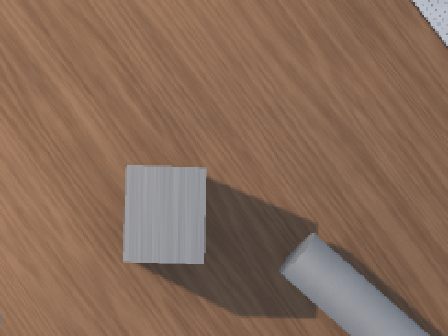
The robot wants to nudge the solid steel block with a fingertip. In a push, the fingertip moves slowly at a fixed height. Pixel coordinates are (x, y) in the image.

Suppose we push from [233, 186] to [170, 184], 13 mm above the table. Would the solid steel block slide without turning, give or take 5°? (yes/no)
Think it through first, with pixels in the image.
In the image, it goes mostly left.
The center of mass is at [162, 214].
The push's line passes above the center of mass.
Pushing left, above the center of mass, turns it counterclockwise.
Answer: no
